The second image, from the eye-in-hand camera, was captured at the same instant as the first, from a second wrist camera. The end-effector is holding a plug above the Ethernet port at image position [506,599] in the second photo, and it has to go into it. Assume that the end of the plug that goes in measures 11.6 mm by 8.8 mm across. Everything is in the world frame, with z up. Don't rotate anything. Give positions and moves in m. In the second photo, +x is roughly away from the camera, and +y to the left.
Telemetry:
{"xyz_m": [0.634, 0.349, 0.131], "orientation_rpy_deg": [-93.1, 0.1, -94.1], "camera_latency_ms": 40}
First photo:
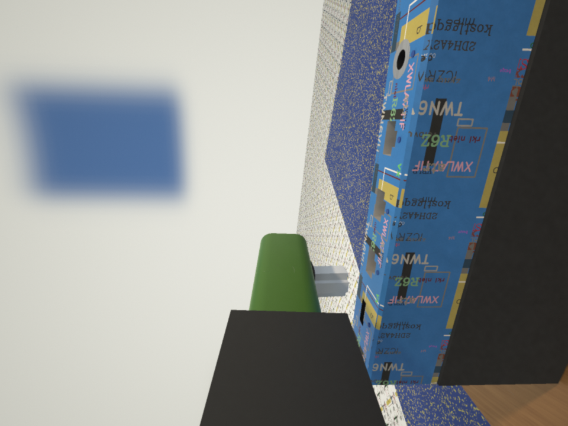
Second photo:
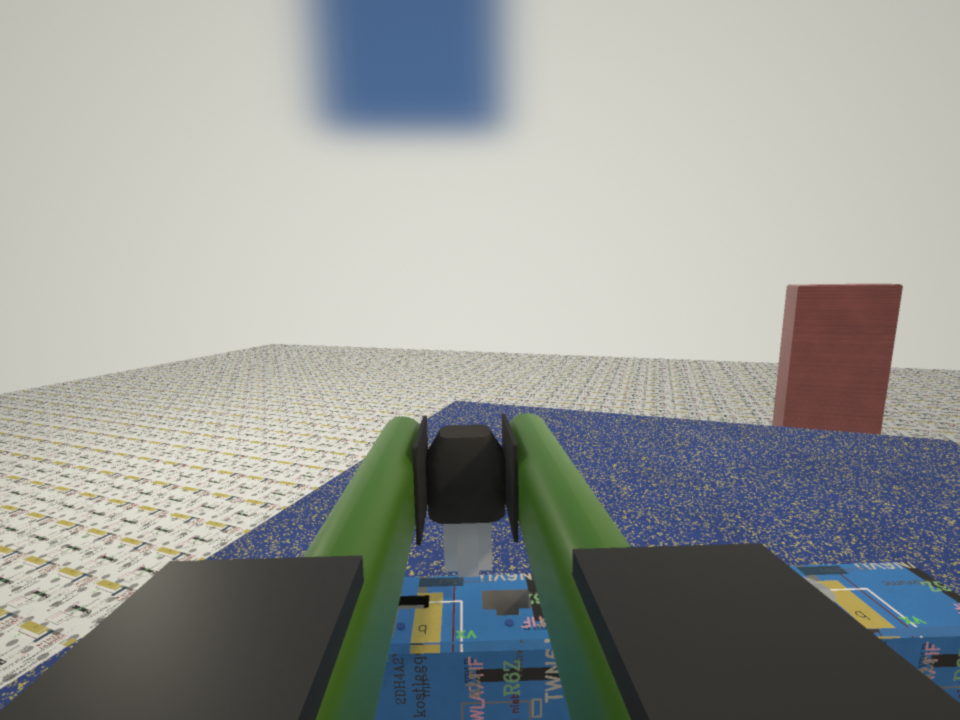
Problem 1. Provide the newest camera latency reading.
40 ms
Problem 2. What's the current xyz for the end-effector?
[0.634, 0.349, 0.131]
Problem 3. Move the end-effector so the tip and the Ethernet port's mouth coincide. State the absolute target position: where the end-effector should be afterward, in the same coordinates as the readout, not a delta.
[0.633, 0.340, 0.121]
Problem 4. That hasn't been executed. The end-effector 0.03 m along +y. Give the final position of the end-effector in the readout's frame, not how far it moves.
[0.634, 0.379, 0.131]
